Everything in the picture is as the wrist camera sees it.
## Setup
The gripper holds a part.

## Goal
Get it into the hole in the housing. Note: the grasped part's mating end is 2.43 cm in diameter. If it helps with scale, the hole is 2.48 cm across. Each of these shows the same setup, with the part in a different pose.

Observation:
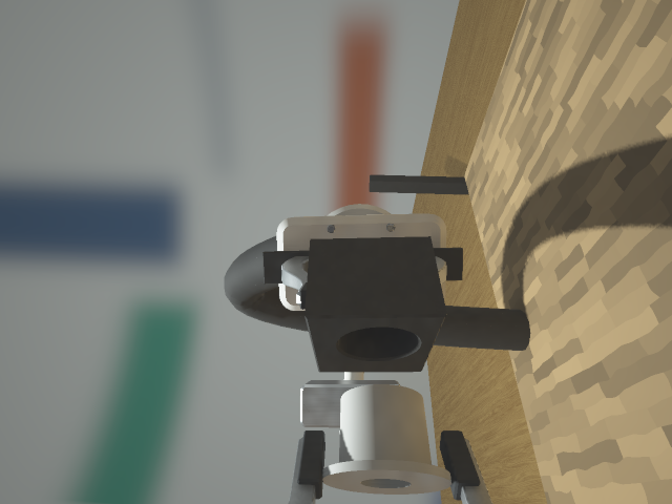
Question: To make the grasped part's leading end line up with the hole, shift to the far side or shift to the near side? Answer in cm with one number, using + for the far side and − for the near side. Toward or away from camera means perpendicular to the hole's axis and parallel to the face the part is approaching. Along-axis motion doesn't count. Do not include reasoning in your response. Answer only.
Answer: -0.60
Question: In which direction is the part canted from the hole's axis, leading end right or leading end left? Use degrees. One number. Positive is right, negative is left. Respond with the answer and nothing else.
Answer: 1
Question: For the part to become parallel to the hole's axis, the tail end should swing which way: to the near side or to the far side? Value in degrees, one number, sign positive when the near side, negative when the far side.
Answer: -5

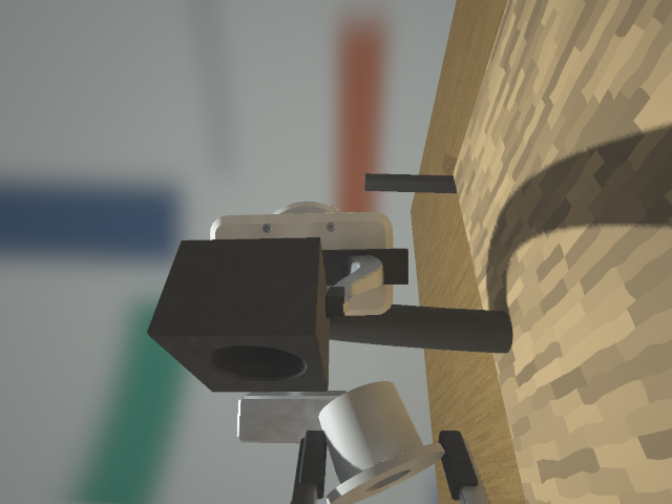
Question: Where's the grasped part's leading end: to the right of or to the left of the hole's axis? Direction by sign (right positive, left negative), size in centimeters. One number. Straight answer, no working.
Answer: 2.86
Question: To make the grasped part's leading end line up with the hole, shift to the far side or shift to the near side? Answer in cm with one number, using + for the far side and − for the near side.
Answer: -1.56
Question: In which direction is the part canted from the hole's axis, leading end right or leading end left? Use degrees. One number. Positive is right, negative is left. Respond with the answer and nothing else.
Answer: -20
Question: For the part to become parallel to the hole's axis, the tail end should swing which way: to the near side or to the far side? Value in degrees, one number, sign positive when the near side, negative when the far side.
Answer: -7

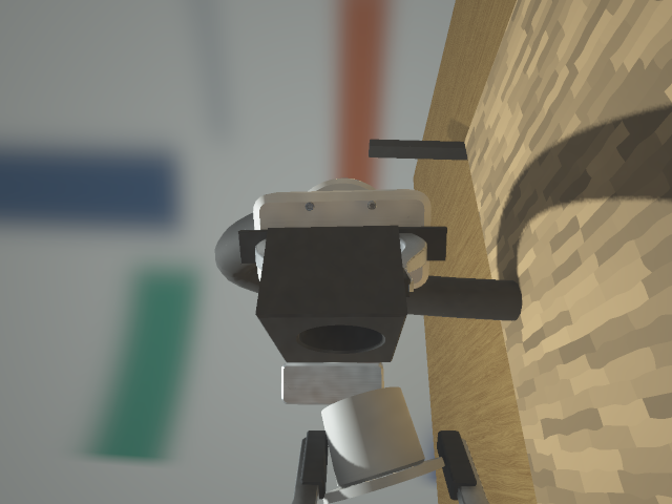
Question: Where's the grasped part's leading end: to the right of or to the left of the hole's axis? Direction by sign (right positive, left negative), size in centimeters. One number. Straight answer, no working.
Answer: 0.59
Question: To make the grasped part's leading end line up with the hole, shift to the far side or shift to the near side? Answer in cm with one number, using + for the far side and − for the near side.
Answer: -0.92
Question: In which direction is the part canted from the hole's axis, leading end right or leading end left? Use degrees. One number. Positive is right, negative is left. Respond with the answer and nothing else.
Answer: -15
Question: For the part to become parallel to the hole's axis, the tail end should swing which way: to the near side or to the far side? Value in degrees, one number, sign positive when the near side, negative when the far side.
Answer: 0

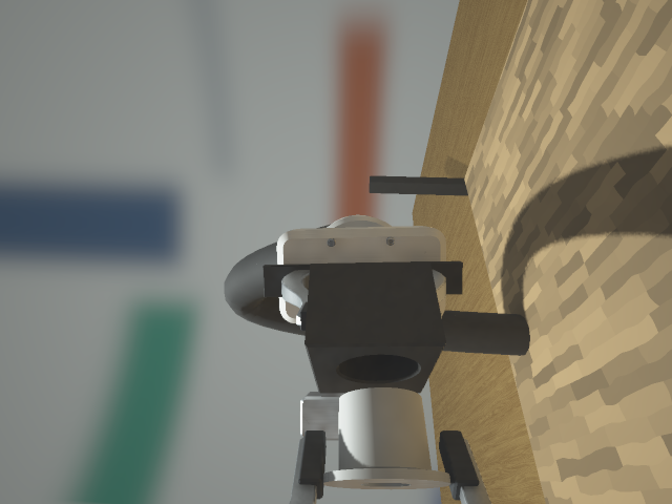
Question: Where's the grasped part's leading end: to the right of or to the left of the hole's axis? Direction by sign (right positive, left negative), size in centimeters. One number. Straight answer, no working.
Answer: 0.00
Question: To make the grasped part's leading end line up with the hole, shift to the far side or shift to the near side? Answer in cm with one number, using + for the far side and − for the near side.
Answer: 0.00
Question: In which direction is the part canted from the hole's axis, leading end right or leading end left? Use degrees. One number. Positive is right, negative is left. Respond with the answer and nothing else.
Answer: 0
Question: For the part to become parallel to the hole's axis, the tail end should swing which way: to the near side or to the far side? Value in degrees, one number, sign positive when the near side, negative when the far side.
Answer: 0
